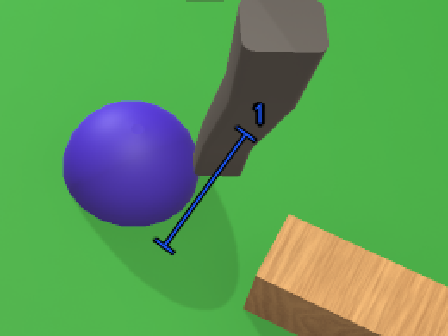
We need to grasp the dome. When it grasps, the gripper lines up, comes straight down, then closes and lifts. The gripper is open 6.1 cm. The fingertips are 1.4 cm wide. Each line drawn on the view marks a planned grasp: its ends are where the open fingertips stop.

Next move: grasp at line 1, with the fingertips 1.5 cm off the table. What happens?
The fingers miss it, and close on air.
